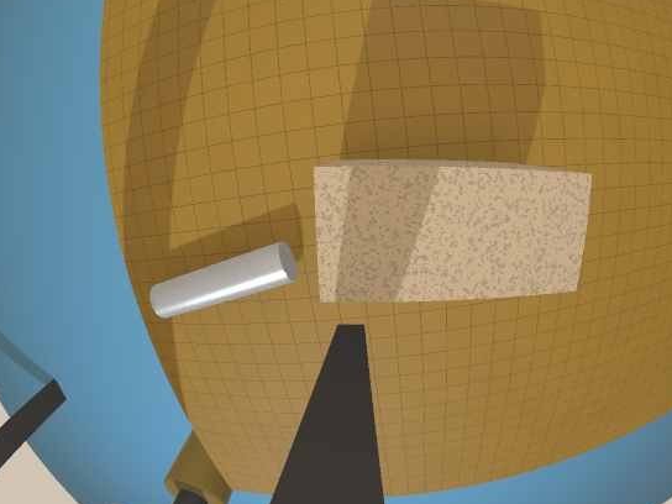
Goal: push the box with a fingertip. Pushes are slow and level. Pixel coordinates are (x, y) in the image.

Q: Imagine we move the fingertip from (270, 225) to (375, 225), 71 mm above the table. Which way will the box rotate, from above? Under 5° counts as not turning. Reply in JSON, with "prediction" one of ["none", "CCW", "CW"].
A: {"prediction": "none"}
